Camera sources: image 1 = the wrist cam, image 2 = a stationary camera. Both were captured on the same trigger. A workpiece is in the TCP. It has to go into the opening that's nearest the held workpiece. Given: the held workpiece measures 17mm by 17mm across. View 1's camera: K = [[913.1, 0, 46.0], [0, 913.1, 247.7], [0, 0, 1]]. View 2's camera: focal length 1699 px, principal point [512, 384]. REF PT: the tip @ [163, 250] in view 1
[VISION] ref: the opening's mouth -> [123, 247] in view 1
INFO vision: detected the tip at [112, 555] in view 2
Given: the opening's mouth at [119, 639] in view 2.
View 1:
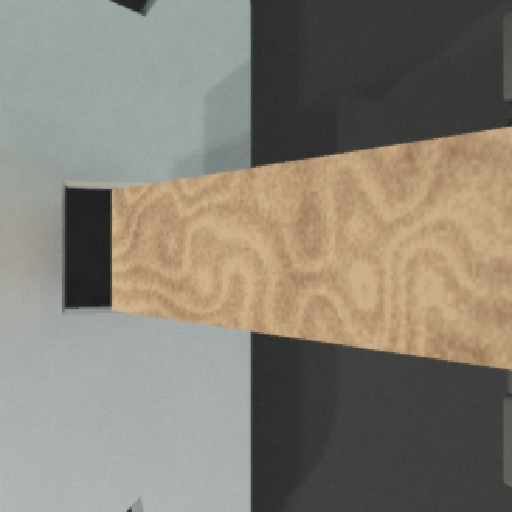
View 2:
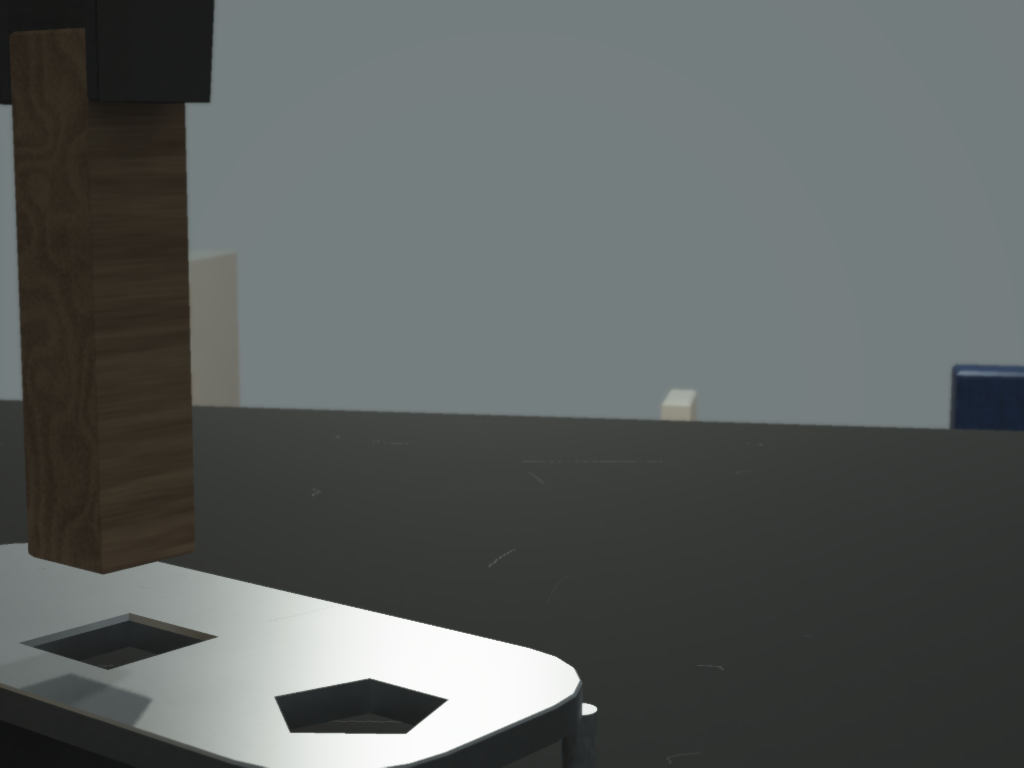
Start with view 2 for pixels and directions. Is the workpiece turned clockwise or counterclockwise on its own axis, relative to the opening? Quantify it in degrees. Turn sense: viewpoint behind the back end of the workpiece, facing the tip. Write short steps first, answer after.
Across its tip, its midline runs from [67, 565] to [154, 545]
Matched to the opening, that would run from [67, 565] to [154, 545]
So it's rolled about 0°
Final answer: 0°
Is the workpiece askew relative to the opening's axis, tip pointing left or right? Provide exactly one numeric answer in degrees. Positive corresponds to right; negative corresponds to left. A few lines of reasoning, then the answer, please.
Tip at [112, 555]
50 mm back along its center line: [102, 213]
If it were straight, that would be at [101, 213]
The difference has a component of 0.7 px right
At about 7.2 px/mm, that's 0.7 / 7.2 = 0.1 mm
Its back end leans asin(0.1 / 50) = 0° that way
Final answer: 0
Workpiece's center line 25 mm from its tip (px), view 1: [260, 249]
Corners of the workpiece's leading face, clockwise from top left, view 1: [113, 194], [212, 196], [212, 304], [113, 306]
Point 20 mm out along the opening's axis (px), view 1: [184, 247]
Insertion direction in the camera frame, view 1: [-0.34, 0.00, 0.94]
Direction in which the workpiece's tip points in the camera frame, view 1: [-0.34, 0.00, 0.94]
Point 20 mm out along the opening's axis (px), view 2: [115, 507]
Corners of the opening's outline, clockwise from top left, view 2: [26, 642], [128, 615], [211, 637], [108, 667]
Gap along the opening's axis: 12.9 mm
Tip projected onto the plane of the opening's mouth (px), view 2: [115, 640]
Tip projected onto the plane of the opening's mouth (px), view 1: [126, 250]
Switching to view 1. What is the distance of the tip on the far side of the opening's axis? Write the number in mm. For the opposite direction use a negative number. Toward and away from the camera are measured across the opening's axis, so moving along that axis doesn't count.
0.5
